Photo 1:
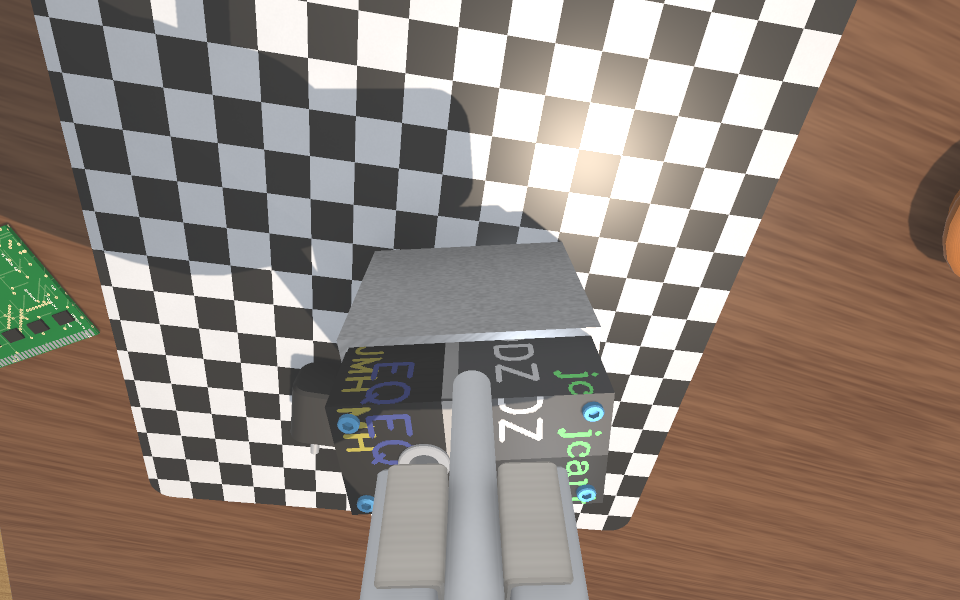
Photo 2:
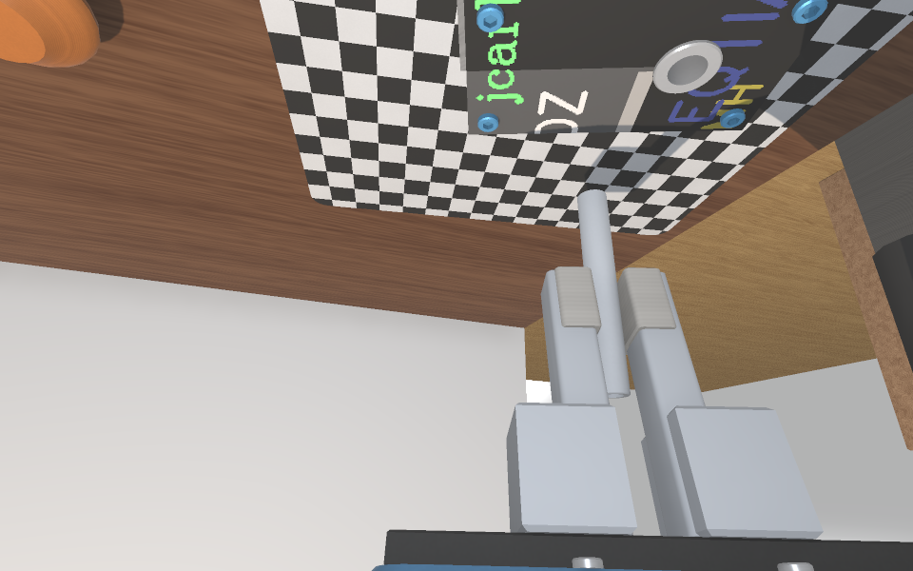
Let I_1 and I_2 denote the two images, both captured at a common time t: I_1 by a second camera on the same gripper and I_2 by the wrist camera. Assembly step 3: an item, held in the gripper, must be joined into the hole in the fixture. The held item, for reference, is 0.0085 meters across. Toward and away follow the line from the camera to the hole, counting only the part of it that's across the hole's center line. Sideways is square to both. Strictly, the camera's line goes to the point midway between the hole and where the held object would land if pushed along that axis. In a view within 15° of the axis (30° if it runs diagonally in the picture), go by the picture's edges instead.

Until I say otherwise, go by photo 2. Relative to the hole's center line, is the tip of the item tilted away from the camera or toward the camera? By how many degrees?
0°
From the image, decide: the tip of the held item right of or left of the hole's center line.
Left
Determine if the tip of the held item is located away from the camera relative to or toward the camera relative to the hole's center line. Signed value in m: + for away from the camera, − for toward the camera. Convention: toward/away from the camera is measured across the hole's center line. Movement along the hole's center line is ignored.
0.0282
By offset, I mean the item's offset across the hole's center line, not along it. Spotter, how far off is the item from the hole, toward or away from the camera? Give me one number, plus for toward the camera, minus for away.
-28.2 mm
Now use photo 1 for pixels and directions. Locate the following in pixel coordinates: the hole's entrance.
(424, 466)
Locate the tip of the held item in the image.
(471, 385)
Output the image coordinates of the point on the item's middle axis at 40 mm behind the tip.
(473, 550)
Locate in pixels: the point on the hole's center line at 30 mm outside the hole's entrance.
(413, 568)
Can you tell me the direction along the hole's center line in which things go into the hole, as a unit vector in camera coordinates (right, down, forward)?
[-0.02, -0.47, 0.88]
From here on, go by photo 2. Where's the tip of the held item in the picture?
(591, 197)
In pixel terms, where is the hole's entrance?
(687, 70)
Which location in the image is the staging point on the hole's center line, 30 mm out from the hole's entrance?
(711, 177)
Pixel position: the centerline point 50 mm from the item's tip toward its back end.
(609, 361)
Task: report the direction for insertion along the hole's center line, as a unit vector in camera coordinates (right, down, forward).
[0.02, -0.92, 0.38]
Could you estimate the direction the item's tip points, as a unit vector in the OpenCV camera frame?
[0.02, -0.92, 0.38]
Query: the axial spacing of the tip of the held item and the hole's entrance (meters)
0.0110 m
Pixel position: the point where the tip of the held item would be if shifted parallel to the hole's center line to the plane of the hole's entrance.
(588, 167)
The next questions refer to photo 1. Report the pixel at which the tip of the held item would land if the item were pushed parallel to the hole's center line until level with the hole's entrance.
(471, 357)
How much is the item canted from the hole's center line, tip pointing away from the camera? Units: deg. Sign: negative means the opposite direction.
0
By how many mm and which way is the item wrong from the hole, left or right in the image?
10.7 mm right
